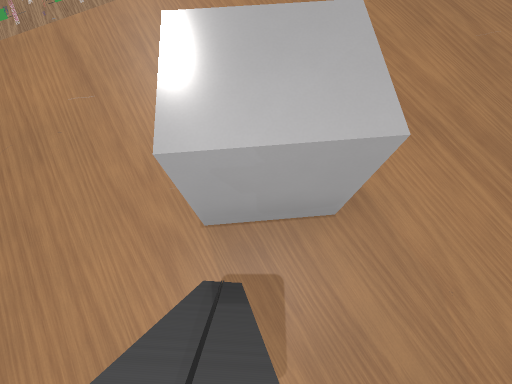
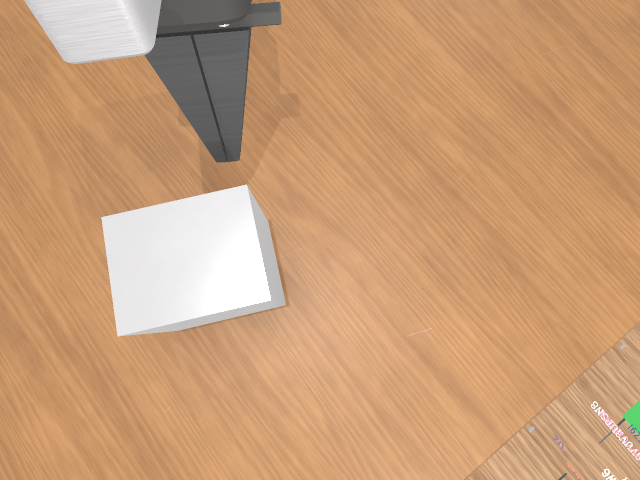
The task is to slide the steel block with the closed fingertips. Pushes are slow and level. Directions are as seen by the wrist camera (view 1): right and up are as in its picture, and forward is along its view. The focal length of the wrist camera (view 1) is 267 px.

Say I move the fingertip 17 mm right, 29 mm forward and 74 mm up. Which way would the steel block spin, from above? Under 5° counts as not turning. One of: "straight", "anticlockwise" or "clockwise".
clockwise

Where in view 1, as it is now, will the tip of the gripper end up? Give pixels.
(263, 118)

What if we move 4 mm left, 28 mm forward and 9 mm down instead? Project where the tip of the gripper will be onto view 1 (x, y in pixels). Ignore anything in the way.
(220, 285)

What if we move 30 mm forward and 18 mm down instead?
(230, 303)
